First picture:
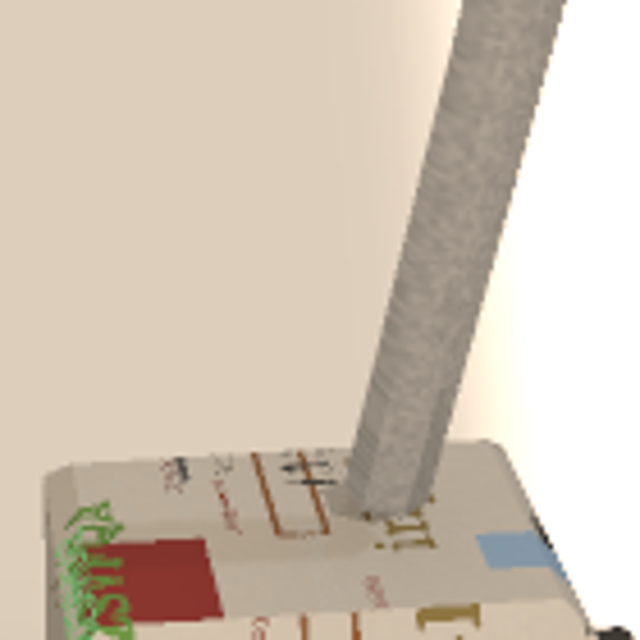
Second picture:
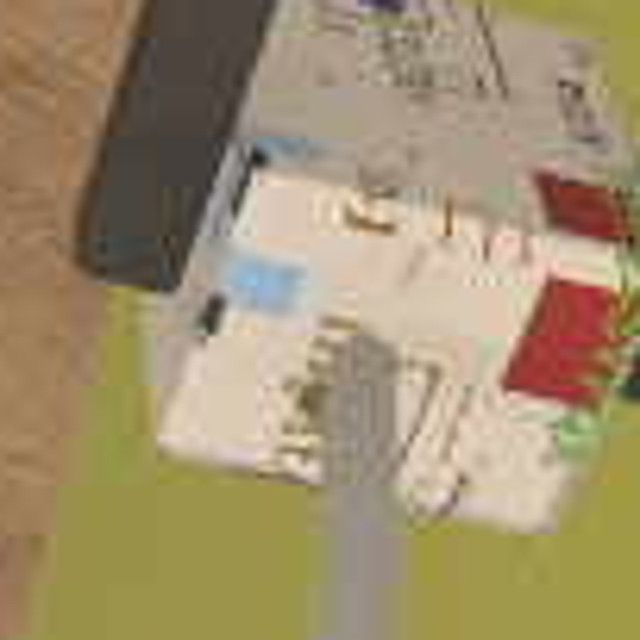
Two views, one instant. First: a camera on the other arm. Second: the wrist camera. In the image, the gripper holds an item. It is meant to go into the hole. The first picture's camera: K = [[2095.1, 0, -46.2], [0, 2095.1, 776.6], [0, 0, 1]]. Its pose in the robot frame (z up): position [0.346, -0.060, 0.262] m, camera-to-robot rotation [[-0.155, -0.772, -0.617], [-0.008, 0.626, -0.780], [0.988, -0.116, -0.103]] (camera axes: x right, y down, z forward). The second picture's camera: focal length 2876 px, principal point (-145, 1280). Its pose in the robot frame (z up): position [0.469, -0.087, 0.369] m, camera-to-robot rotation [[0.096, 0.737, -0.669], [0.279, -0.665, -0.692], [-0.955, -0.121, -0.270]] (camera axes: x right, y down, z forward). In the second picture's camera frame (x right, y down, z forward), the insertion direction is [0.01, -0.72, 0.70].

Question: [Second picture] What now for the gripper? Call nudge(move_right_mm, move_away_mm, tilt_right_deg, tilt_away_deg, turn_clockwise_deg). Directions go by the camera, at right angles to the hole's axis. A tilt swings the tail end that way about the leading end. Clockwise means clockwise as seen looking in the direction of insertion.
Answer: nudge(-2.4, 4.0, 6, 5, 15)
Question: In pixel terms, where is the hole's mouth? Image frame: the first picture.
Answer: (366, 499)
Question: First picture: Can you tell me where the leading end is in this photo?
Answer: (384, 498)
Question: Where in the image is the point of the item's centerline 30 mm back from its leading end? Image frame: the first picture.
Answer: (497, 65)
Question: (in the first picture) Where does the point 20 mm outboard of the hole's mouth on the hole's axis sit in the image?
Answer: (391, 233)
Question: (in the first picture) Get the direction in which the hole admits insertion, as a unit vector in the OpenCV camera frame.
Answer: [0.04, 0.78, 0.62]
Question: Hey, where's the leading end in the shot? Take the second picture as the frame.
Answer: (362, 363)
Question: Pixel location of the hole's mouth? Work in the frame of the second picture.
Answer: (339, 398)
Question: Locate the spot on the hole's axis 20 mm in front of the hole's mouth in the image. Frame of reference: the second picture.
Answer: (366, 530)
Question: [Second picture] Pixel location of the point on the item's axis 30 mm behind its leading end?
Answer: (356, 550)
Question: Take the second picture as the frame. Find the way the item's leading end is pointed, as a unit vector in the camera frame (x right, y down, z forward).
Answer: [0.14, -0.68, 0.72]
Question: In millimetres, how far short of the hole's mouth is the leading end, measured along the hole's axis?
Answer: 2.9 mm
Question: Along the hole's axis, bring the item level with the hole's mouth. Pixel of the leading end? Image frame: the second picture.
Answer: (358, 345)
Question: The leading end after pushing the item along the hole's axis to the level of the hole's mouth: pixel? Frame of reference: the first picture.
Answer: (380, 534)
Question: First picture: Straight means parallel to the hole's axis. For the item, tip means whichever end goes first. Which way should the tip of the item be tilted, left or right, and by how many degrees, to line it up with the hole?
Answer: Right, 7.8 degrees
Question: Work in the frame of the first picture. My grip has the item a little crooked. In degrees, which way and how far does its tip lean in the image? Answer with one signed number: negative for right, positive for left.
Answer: 7.8°
